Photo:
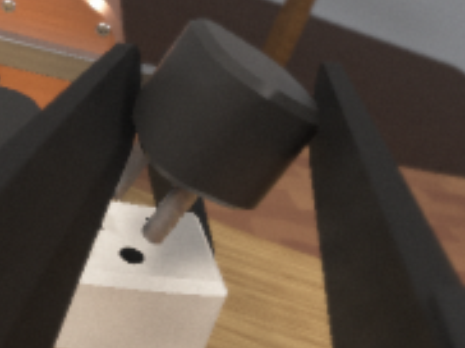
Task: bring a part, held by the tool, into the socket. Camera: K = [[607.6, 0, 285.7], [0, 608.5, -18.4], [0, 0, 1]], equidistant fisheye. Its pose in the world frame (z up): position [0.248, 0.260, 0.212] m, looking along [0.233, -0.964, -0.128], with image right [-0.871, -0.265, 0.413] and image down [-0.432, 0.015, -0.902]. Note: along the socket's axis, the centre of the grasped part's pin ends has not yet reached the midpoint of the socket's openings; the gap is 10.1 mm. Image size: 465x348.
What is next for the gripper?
Swing the part's back end 18 deg left and 5 deg closer to the camera, pivoting on its tip. Twist it 3 deg clockwise, as seen from its back end. Move the part 2.1 mm left and 5.9 mm farther from the camera. Then slide it straight in.

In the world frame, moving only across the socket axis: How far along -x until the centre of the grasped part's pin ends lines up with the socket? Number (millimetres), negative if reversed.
-4.1

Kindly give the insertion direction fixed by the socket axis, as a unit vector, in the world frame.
[-0.08, -0.04, -1.00]

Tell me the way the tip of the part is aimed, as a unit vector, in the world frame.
[0.17, 0.15, -0.97]

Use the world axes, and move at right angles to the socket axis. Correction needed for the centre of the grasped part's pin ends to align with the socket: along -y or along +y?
-y
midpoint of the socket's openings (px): [128, 238]
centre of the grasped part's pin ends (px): [144, 218]
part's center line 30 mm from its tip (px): [233, 101]
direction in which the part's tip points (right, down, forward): [-0.59, 0.80, 0.02]
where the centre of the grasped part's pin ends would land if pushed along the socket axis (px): [133, 256]
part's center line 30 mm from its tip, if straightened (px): [187, 83]
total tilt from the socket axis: 18 deg
